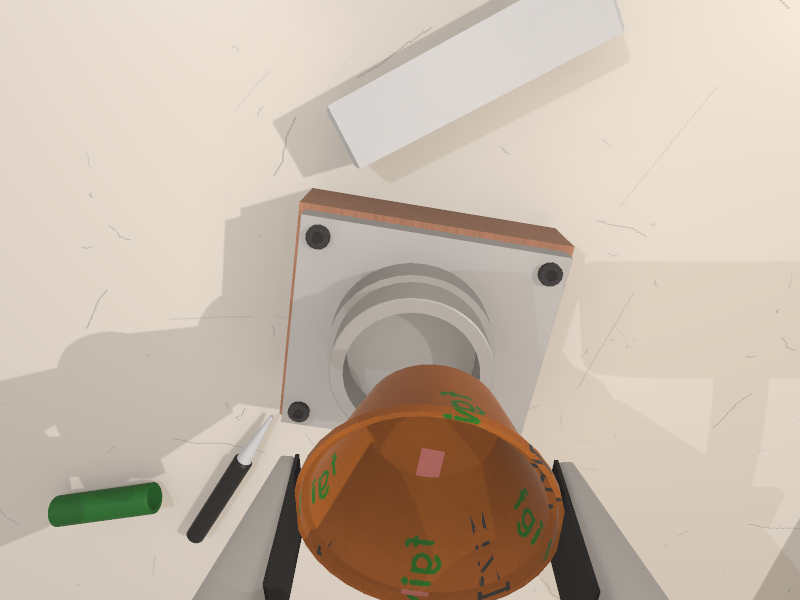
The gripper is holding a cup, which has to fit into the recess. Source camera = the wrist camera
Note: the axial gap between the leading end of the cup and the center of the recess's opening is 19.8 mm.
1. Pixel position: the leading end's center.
(431,424)
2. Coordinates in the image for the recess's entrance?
(411,376)
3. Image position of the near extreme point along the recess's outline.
(408,312)
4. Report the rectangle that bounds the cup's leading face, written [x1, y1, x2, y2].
[362, 364, 502, 477]
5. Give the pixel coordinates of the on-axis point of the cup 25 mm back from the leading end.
(426,507)
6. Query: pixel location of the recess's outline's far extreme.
(413,433)
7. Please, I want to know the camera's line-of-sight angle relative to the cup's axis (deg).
38.7 degrees
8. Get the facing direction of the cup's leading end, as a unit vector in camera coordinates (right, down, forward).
[0.09, -0.43, 0.90]
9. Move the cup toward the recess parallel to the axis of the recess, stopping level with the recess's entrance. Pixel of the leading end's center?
(428,380)
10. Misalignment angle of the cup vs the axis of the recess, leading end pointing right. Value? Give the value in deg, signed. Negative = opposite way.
4.6
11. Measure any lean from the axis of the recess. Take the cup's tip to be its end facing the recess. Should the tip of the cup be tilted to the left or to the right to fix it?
The tip should be tilted to the left.
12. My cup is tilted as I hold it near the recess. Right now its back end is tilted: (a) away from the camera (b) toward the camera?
a
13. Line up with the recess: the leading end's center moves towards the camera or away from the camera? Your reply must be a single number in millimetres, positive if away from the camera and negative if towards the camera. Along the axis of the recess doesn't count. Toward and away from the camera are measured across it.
-1.7
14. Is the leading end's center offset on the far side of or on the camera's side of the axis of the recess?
far side
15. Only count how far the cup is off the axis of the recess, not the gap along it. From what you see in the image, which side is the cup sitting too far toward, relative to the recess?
The right
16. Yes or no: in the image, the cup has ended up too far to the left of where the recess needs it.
No
